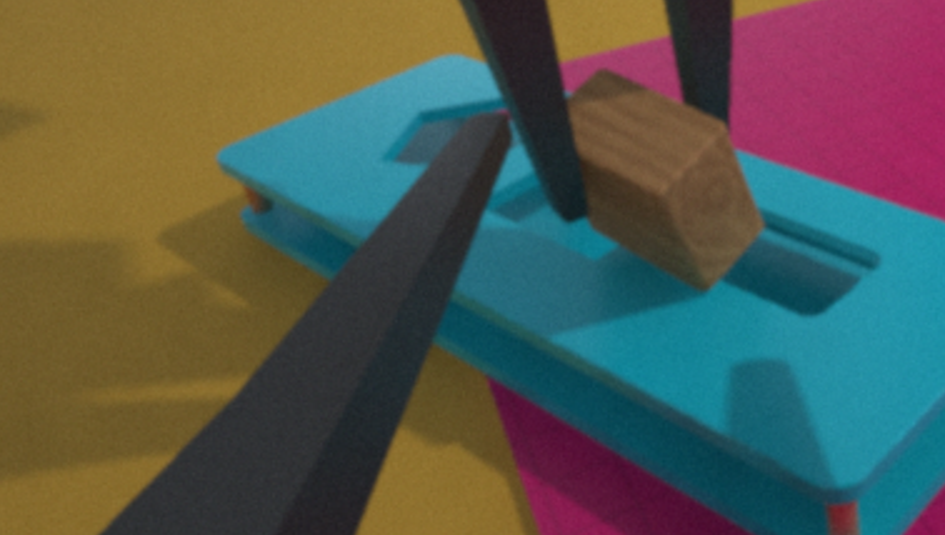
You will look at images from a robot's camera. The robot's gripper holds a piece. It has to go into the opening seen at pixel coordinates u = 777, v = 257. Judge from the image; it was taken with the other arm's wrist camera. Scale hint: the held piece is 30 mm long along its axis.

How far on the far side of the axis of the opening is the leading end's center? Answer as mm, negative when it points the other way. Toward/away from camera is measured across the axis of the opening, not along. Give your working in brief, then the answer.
Leading end at x=677, y=227, opening at x=777, y=257
Gap along the axis ≈ 5.5 mm
Pushed straight in, it lands at x=681, y=249
Its miss has a component of 23.1 px to the far side
Scale that way ≈ 2.79 px/mm
Offset = 23.1 / 2.79 = 8.3 mm
Answer: +8.3

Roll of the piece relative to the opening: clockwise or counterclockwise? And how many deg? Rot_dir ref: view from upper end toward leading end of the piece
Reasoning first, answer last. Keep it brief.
Across its leading end, its midline runs from x=647, y=259 to x=705, y=196
Matched to the opening, that would run from x=648, y=259 to x=705, y=196
So it's rolled about 2° clockwise
Answer: 2 degrees clockwise

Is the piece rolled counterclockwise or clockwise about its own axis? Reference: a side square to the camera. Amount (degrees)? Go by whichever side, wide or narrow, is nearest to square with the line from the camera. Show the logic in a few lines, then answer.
Across its leading end, its midline runs from x=647, y=259 to x=705, y=196
Square to the camera, that would run from x=636, y=247 to x=717, y=207
So it's rolled about 27° counterclockwise
Answer: 27 degrees counterclockwise

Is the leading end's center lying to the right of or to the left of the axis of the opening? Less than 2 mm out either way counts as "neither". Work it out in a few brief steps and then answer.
Leading end at x=677, y=227, opening at x=777, y=257
Gap along the axis ≈ 5.5 mm
Pushed straight in, it lands at x=681, y=249
Its miss has a component of 94.4 px left
Scale that way ≈ 5.0 px/mm
Offset = 94.4 / 5.0 = 18.9 mm
Answer: Left

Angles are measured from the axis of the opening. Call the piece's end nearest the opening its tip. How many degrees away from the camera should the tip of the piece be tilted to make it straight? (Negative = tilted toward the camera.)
-17°

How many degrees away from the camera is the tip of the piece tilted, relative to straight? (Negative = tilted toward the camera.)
17°

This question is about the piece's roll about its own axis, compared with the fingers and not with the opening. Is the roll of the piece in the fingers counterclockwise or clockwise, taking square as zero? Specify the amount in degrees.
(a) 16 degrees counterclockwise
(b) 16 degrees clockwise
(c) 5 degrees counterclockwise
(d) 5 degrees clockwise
a
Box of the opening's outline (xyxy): [678, 208, 879, 314]
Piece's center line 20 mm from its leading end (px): x=645, y=163
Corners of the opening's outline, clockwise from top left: x=678, y=256, x=747, y=208, x=879, y=258, x=813, y=314
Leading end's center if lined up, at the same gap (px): x=774, y=234
